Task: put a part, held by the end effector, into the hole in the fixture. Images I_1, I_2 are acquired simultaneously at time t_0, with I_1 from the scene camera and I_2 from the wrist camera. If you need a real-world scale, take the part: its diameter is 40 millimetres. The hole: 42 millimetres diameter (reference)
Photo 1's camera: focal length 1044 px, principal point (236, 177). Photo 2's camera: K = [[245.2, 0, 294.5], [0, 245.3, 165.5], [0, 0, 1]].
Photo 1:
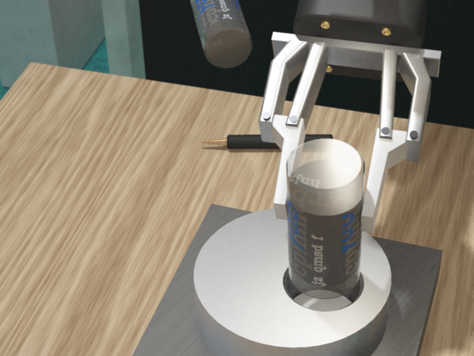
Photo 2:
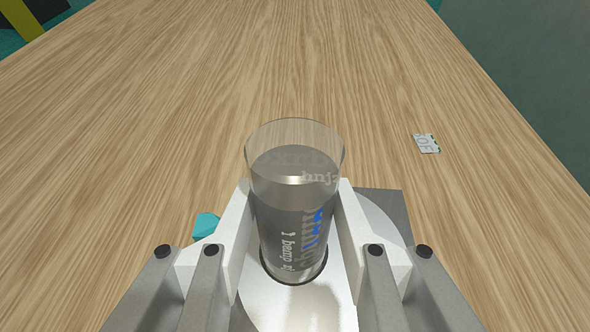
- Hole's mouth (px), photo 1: (323, 281)
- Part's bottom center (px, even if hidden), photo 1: (324, 273)
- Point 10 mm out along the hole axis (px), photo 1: (323, 268)
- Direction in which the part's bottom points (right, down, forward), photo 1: [0.05, 0.70, 0.71]
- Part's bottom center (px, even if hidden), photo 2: (293, 248)
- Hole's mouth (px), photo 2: (293, 248)
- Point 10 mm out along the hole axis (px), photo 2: (293, 242)
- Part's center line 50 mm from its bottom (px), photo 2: (294, 200)
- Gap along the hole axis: 5.0 mm
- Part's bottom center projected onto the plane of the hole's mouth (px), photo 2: (293, 251)
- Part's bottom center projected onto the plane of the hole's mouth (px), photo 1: (324, 279)
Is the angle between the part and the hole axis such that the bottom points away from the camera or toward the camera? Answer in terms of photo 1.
Away
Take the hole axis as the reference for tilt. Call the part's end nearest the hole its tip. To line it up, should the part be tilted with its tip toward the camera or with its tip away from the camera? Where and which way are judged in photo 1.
Tilt it 6° with its tip toward the camera.
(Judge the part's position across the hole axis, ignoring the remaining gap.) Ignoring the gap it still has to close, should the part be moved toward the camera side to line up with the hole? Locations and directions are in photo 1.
Yes
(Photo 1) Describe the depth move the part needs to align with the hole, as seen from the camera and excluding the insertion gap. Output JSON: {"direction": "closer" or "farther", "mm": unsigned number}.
{"direction": "closer", "mm": 1.8}
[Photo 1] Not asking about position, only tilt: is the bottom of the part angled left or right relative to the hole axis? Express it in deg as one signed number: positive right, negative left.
+1
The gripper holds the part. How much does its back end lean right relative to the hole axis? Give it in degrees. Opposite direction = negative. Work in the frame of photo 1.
-1
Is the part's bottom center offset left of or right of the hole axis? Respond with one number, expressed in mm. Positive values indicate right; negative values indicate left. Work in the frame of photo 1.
+0.3
